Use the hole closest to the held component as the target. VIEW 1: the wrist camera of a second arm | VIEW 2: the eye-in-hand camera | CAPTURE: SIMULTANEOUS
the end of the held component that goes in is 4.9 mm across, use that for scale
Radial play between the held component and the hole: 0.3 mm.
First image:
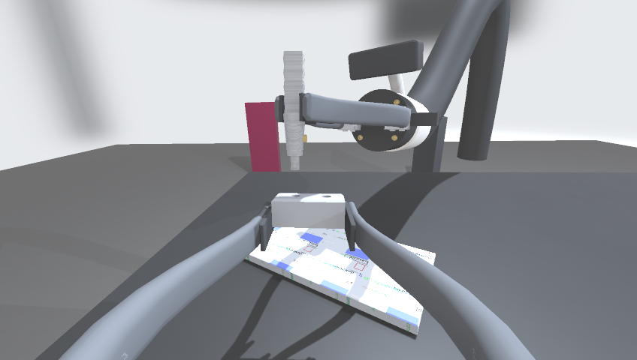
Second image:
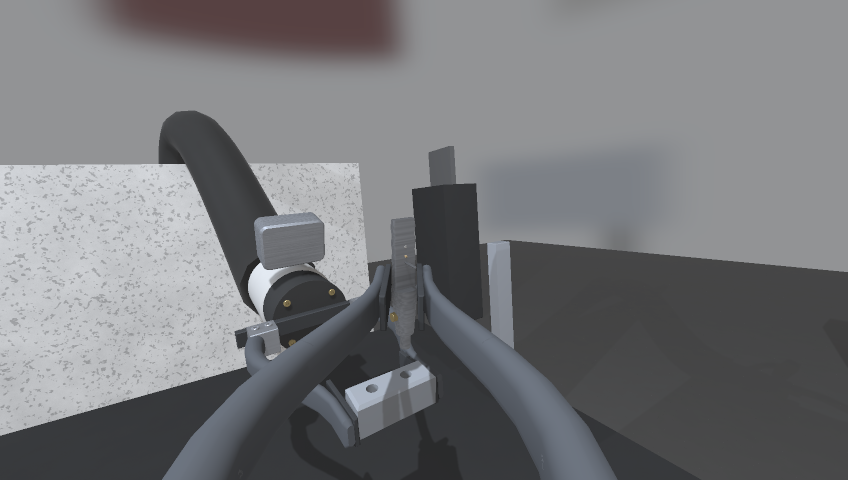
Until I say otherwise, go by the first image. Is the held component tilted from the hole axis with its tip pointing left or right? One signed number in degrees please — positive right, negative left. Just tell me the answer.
0
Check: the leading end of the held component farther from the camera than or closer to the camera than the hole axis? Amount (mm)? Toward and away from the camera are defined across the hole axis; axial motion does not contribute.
0.0 mm
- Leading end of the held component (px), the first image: [295, 169]
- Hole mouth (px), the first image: [295, 195]
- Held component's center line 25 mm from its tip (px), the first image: [294, 123]
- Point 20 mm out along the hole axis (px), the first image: [295, 160]
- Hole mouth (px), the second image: [405, 374]
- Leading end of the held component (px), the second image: [405, 346]
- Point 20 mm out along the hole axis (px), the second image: [405, 337]
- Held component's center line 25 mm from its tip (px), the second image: [404, 297]
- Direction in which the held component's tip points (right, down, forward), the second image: [0.00, 0.97, 0.25]
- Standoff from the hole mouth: 14.9 mm
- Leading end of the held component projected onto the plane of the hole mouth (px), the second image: [405, 374]
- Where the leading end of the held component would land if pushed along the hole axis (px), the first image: [295, 195]
